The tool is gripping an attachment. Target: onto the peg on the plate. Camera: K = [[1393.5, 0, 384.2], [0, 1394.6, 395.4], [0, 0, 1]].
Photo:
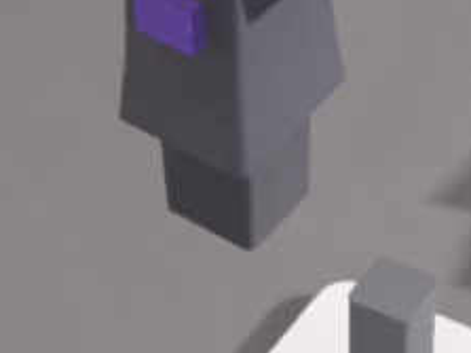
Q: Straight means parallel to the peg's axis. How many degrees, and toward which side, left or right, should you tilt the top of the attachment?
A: 2 degrees, left
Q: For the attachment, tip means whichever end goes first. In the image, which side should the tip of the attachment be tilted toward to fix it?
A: Right
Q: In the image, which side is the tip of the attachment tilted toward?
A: Left
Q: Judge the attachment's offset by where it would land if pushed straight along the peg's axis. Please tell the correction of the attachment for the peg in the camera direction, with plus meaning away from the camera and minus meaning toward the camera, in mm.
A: -20.1 mm
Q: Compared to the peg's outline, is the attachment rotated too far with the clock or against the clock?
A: with
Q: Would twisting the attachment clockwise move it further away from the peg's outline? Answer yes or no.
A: Yes
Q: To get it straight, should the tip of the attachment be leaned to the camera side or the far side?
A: Lean it 4° to the camera side.
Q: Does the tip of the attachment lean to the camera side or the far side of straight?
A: It leans to the far side, by 4°.
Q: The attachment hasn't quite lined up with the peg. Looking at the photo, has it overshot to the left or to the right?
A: It has overshot to the left.
